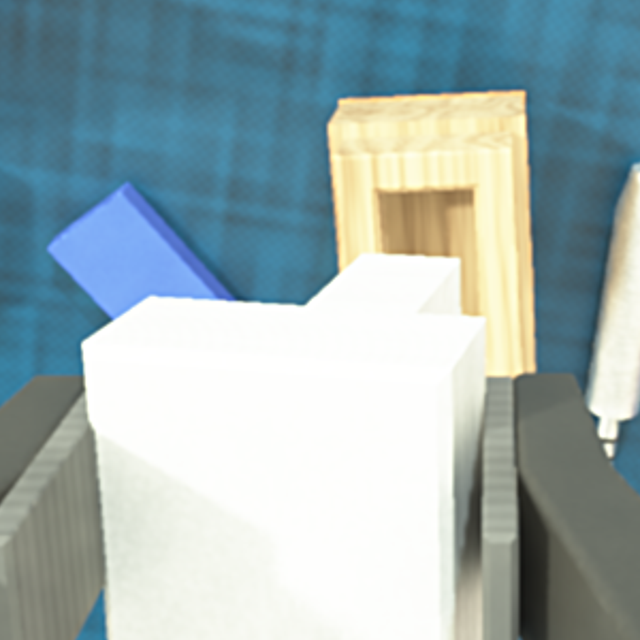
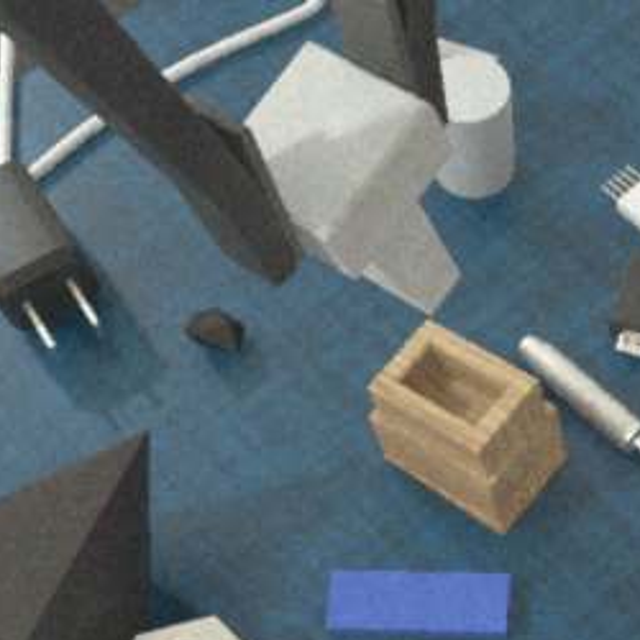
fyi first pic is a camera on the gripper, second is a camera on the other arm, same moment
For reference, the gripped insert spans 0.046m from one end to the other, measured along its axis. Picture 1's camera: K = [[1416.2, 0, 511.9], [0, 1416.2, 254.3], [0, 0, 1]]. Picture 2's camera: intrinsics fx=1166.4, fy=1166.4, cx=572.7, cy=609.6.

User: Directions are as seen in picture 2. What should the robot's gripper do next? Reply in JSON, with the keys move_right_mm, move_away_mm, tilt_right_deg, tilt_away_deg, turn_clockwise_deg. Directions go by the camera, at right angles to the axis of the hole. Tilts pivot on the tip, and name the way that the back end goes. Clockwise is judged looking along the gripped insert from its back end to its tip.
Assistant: {"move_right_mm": 2.0, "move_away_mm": -2.3, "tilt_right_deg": 10, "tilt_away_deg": 6, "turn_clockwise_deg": -3}
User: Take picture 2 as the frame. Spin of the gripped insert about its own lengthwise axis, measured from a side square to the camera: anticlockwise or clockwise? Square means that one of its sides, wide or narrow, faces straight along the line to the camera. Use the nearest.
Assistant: anticlockwise
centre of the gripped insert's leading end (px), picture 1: [413, 350]
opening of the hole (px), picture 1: [430, 276]
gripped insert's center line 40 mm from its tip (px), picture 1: [291, 506]
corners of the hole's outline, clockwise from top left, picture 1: [377, 194], [473, 189], [482, 356], [389, 360]
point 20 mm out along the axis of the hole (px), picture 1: [423, 324]
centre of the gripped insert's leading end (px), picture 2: [408, 272]
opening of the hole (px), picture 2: [452, 383]
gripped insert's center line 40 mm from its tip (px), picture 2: [328, 155]
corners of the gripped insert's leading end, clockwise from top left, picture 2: [386, 231], [461, 275], [430, 315], [355, 270]
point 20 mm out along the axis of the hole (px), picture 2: [436, 330]
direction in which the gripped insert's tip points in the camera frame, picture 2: [0.22, 0.26, 0.94]
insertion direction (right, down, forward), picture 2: [0.09, 0.41, 0.91]
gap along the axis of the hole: 38 mm
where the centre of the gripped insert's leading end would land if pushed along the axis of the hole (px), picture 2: [442, 378]
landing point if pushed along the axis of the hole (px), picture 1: [428, 255]
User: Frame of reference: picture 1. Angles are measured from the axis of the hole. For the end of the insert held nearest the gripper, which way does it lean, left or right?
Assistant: left
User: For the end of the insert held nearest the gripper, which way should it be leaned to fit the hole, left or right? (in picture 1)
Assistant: right
